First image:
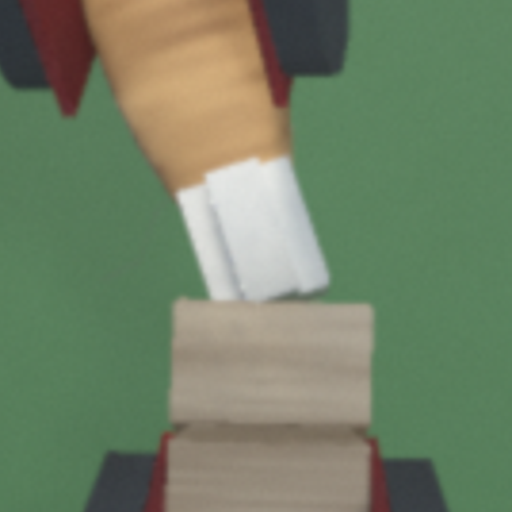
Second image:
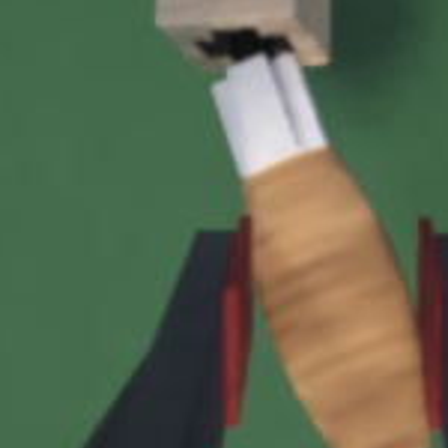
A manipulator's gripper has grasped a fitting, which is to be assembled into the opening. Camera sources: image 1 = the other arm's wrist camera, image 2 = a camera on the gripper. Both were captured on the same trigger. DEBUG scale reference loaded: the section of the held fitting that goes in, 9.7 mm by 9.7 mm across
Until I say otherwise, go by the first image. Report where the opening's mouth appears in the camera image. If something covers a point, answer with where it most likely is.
(273, 318)

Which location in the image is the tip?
(276, 307)

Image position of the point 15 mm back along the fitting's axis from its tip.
(220, 141)

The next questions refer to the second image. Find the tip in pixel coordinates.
(256, 75)

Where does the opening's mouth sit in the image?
(245, 46)

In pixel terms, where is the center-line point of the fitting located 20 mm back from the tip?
(313, 238)

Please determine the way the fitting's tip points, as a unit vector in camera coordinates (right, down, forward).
[-0.32, -0.87, 0.38]

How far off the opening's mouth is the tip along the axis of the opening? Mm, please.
1.7 mm

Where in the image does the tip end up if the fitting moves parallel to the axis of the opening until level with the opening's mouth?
(256, 61)

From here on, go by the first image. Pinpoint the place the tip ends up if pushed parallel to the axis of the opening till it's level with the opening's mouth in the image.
(275, 327)

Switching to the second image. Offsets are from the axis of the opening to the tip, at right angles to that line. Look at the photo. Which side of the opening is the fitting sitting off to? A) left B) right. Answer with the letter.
B

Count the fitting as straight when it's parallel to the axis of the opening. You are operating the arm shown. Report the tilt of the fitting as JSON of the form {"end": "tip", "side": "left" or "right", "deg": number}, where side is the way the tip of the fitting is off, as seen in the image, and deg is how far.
{"end": "tip", "side": "left", "deg": 19}

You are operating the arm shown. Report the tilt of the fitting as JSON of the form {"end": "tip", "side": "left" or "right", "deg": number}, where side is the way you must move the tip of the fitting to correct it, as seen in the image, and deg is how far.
{"end": "tip", "side": "right", "deg": 19}

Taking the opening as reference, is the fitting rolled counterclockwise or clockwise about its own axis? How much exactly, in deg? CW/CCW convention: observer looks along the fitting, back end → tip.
1° clockwise

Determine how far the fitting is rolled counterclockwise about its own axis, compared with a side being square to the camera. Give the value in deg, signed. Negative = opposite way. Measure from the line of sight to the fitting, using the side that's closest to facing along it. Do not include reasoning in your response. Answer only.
8

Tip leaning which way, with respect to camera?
Away from the camera.

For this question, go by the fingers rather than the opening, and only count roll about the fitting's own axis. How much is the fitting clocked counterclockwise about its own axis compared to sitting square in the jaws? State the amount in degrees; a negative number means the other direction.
13

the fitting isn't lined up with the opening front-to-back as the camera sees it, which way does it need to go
forward, toward the camera

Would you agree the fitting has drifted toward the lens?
No

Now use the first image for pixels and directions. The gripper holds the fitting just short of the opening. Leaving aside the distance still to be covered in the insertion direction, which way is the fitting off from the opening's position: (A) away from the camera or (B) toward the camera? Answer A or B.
A

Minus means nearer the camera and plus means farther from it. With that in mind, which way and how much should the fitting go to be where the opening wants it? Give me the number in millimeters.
-4.6 mm

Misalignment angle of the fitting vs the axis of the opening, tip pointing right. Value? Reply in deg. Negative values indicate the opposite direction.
20
